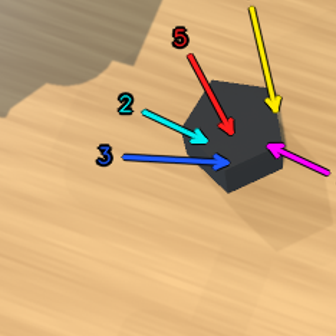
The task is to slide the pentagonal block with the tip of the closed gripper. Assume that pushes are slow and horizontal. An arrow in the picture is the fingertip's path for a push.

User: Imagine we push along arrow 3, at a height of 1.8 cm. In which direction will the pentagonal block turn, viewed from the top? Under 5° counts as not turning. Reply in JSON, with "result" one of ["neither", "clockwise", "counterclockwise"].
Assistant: {"result": "counterclockwise"}
